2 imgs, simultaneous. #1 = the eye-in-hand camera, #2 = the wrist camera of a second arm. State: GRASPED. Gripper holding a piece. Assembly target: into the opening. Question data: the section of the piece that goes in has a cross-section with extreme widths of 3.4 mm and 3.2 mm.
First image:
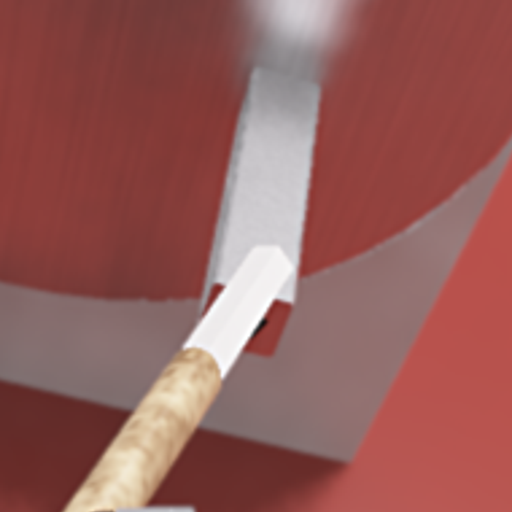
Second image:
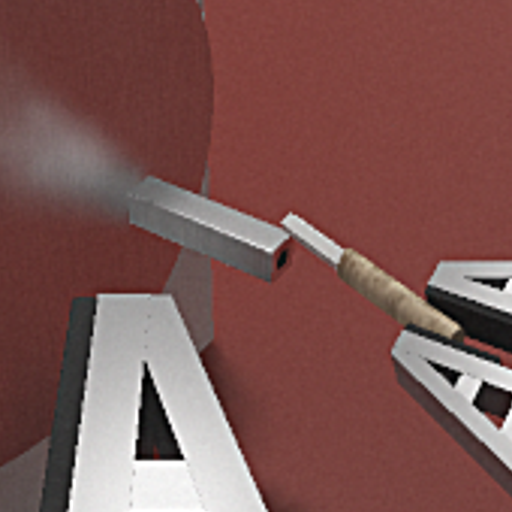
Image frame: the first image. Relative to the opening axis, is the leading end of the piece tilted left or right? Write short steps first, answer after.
Leading end at [272, 261]
20 mm back along its center line: [157, 432]
If it were straight, that would be at [242, 462]
The difference has a component of 88.9 px left
At about 15.24 px/mm, that's 88.9 / 15.24 = 5.8 mm
Its tail end leans asin(5.8 / 20) = 17° that way, so its leading end points right
=> Right

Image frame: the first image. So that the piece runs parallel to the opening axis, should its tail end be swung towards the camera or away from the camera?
Away

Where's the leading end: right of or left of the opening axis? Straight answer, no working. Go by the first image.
Right

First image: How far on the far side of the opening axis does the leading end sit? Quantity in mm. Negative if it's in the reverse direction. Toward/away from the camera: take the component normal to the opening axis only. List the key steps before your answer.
The first image: leading end at [272, 261], opening at [243, 321]
The second image: leading end at [288, 221], opening at [282, 258]
Let g be the gap along the axis, d the offset away from the first image's camera, and s the offset to the right in the first image
s ≈ 1.5 mm
In the first image it looks -5.0 mm out along the axis: 0.71 g + 0.7 d - 0.01 s = -5.0
In the second image it looks -6.1 mm across the axis (down is positive): 0.61 d - 0.79 s = -6.1
Solving: g = 0.9 mm, d = -8.1 mm
=> -8.1
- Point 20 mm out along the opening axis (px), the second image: [384, 301]
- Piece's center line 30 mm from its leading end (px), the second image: [415, 315]
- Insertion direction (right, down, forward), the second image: [-0.84, -0.29, 0.46]
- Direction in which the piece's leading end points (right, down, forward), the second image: [-0.64, -0.42, 0.65]
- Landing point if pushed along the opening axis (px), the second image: [284, 220]
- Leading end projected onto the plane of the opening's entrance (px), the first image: [273, 253]

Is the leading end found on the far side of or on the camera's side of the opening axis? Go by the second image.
Camera's side

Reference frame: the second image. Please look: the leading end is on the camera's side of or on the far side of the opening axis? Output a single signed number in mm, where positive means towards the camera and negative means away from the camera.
+5.3
